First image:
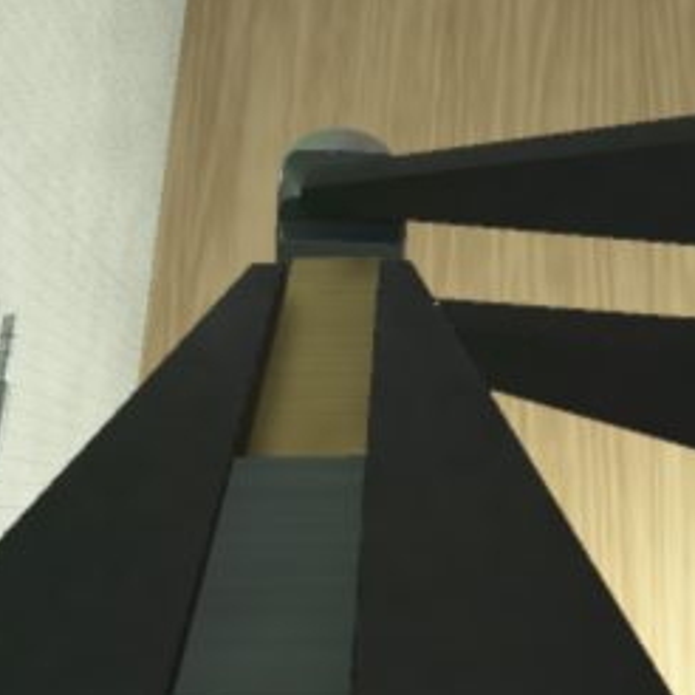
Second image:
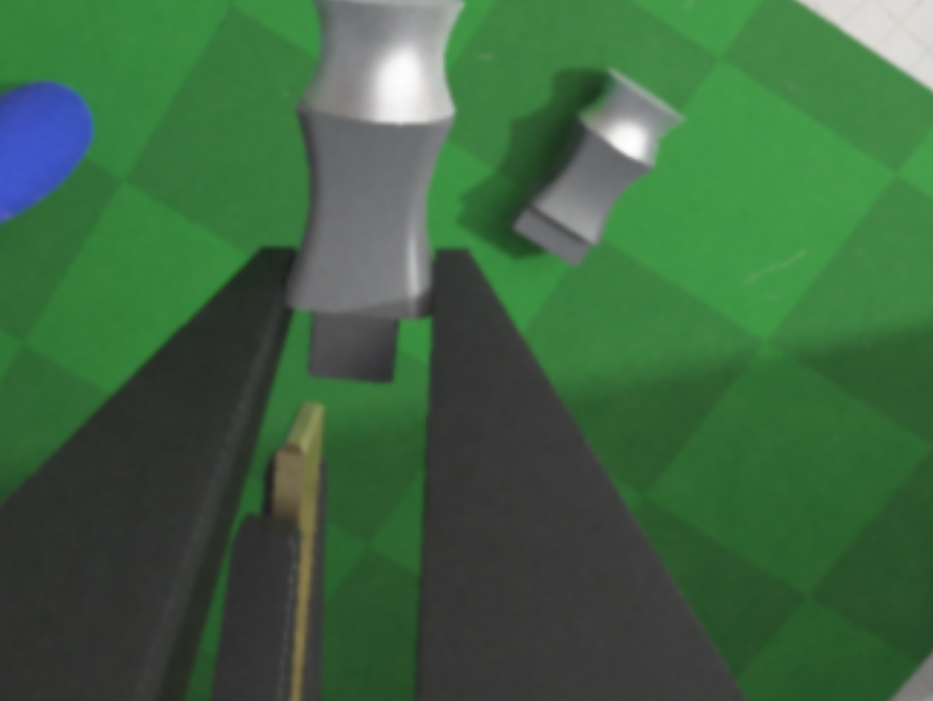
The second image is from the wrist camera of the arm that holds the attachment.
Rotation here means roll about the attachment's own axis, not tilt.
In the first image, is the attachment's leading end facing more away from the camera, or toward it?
Toward

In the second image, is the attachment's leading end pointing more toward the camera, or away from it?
Away
